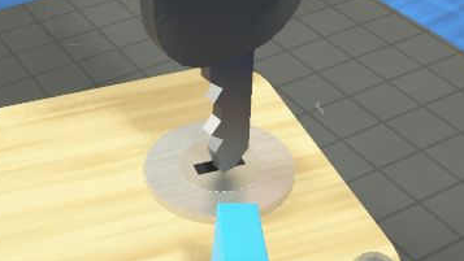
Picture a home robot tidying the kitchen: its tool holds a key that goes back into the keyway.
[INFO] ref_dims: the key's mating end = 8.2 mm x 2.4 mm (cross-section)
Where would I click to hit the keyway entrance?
[219, 164]
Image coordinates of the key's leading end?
[224, 166]
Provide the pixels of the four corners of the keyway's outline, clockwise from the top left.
[192, 165], [239, 154], [246, 164], [198, 175]
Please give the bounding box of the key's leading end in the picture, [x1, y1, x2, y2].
[214, 160, 234, 172]
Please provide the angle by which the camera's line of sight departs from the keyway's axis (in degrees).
50
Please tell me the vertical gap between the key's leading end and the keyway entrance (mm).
1.2
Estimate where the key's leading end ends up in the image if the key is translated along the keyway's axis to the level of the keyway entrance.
[224, 172]
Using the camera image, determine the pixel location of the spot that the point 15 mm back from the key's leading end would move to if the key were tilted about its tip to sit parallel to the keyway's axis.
[226, 91]
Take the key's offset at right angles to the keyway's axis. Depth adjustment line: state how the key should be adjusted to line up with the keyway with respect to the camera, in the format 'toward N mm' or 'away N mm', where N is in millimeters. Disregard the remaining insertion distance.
away 1.9 mm
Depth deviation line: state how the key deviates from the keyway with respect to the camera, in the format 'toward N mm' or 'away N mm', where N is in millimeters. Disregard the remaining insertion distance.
toward 1.9 mm
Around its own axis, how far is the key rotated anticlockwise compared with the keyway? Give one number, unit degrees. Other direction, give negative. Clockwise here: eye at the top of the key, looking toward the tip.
15
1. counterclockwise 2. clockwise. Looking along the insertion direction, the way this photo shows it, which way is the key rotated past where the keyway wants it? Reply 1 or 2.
1
